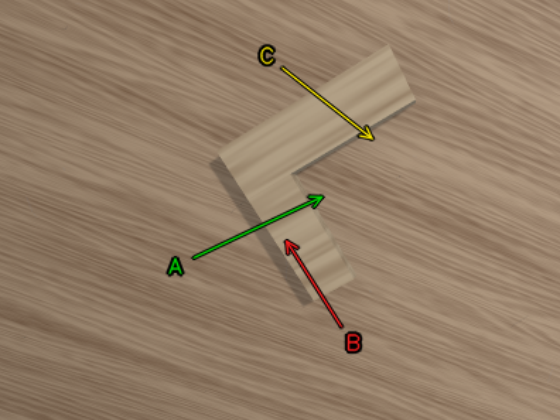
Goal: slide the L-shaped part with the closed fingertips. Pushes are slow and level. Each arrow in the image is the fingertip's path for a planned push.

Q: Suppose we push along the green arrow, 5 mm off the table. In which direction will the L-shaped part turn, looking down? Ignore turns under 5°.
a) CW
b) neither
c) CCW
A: c
